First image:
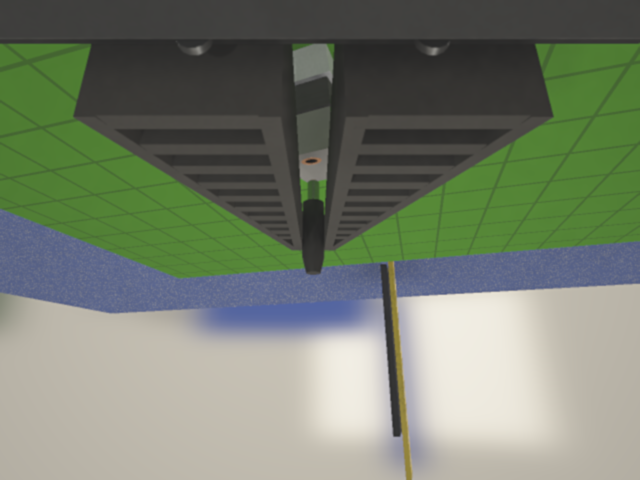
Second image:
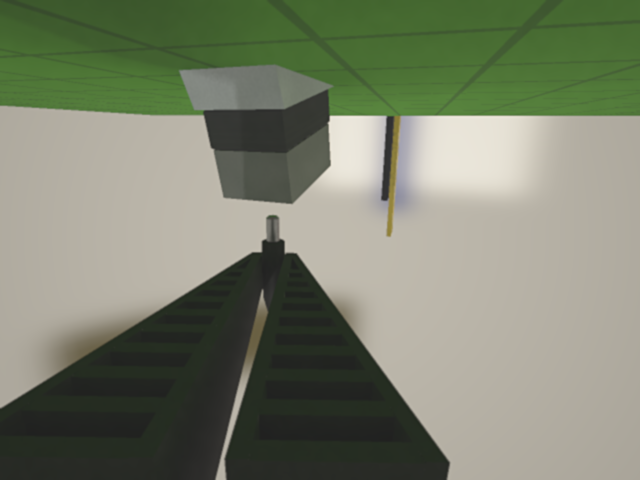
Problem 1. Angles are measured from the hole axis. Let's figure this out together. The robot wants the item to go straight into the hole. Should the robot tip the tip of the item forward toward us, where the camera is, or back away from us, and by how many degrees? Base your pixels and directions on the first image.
Forward toward us, 11 degrees.
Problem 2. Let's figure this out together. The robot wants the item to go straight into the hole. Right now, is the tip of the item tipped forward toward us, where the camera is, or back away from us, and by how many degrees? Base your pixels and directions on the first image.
Back away from us, 11 degrees.
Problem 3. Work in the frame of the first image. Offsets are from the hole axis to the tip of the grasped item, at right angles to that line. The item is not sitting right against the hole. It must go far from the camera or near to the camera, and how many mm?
Far from the camera, by 2 mm.
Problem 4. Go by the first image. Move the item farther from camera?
Yes
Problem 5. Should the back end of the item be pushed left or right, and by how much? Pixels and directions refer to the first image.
Right, 5°
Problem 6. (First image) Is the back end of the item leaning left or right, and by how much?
Left, 5°
